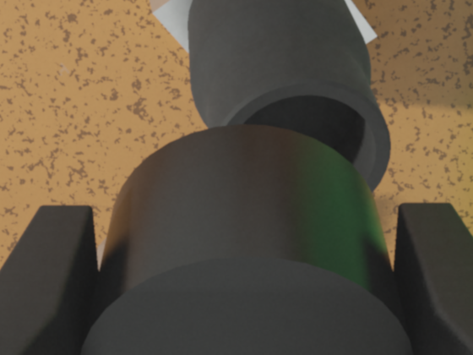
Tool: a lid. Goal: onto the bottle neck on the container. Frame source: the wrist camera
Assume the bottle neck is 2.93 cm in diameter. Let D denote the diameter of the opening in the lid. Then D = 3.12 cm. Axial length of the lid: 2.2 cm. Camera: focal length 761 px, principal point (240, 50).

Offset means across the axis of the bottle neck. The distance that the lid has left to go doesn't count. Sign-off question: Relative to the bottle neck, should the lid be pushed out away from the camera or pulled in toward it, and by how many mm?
Out away from the camera, 7 mm
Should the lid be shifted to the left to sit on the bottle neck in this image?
No
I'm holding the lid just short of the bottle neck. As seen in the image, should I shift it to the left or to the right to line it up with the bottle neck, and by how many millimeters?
To the right, 10 mm
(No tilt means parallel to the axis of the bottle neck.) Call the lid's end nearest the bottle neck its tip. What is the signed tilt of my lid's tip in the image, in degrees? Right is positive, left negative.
4.4°
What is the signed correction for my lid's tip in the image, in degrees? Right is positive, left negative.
-4.4°
